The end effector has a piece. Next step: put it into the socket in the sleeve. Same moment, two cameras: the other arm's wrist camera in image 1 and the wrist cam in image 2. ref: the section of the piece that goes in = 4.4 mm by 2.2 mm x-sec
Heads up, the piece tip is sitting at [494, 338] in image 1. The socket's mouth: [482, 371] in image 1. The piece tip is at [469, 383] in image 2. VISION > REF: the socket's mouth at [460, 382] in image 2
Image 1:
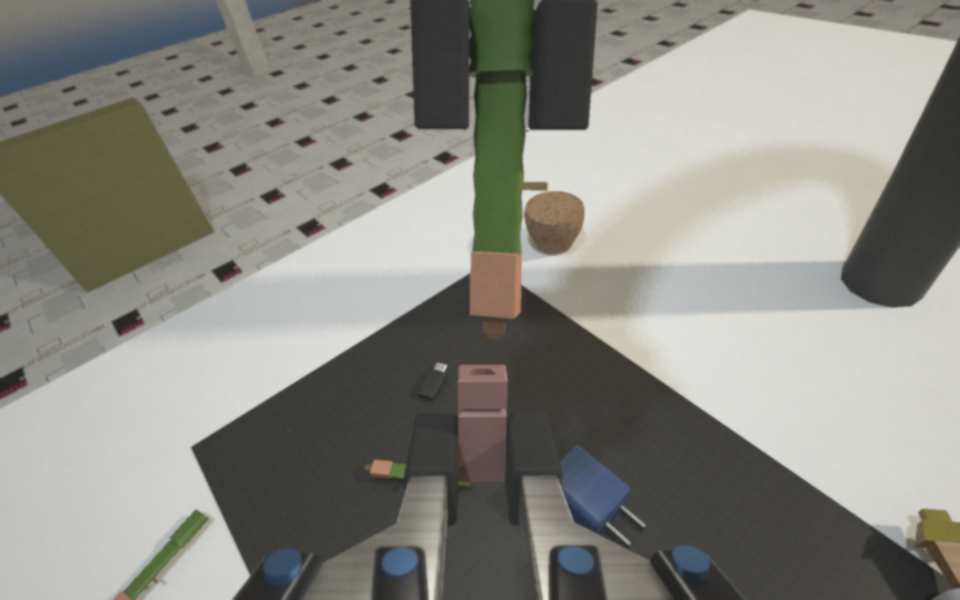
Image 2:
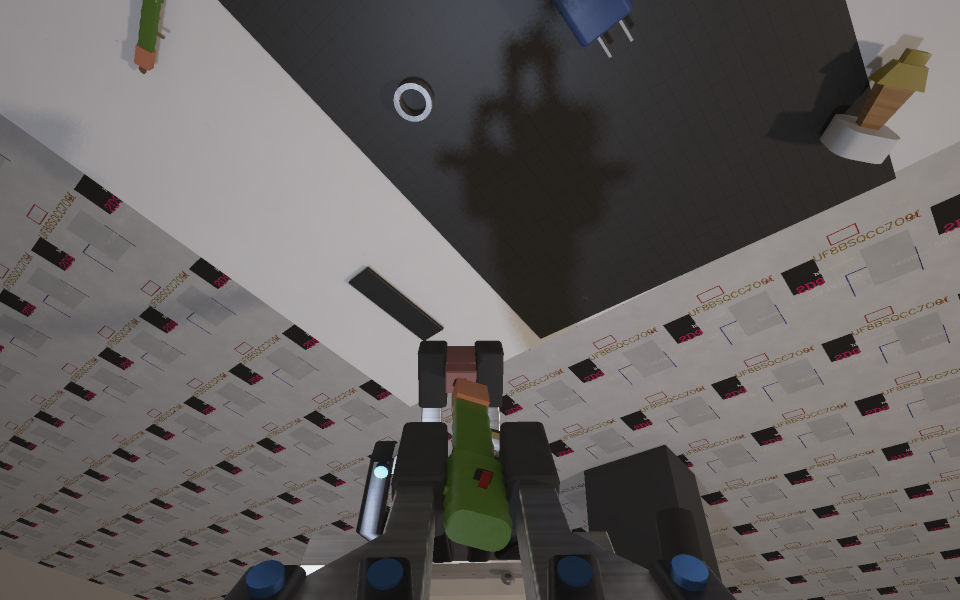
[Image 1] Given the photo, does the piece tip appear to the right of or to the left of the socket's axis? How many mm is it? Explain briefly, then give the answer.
Tip at [494, 338], socket at [482, 371]
Gap along the axis ≈ 5.9 mm
Pushed straight in, it lands at [494, 366]
Its miss has a component of 11.7 px right
Scale that way ≈ 5.14 px/mm
Offset = 11.7 / 5.14 = 2.3 mm
Answer: 2.3 mm right
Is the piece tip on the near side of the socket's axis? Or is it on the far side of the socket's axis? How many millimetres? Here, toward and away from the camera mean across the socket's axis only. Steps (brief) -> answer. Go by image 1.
Image 1: tip at [494, 338], socket at [482, 371]
Image 2: tip at [469, 383], socket at [460, 382]
Let g be the gap along the axis, d the offset away from image 1's camera, and s the offset to the right in image 1
s ≈ 2.3 mm
In image 1 it looks 6.3 mm out along the axis: 0.9 g + 0.43 d - 0.01 s = 6.3
In image 2 it looks 0.4 mm out along the axis: 0.41 g - 0.91 d + 0.04 s = 0.4
Solving: g = 5.9 mm, d = 2.3 mm
Answer: 2.3 mm to the far side
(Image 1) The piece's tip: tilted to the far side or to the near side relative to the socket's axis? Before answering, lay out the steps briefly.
If it were straight, the piece would be seen about 68° from end-on
It's seen about 73° from end-on
Its tail end leans 73 - 68 = 5° to the far side, so its tip points to the near side
Answer: Near side
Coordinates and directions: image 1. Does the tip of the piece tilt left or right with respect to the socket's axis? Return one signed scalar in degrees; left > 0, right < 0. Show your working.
Tip at [494, 338]
50 mm back along its center line: [501, 58]
If it were straight, that would be at [500, 54]
The difference has a component of 1.3 px right
At about 5.98 px/mm, that's 1.3 / 5.98 = 0.2 mm
Its tail end leans asin(0.2 / 50) = 0° that way
Answer: 0
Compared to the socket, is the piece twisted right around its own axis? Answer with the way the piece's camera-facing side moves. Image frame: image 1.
No
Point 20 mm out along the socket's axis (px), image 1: [483, 270]
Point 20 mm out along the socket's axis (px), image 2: [460, 414]
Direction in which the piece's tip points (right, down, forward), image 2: [-0.04, -0.18, 0.98]
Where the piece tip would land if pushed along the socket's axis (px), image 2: [468, 375]
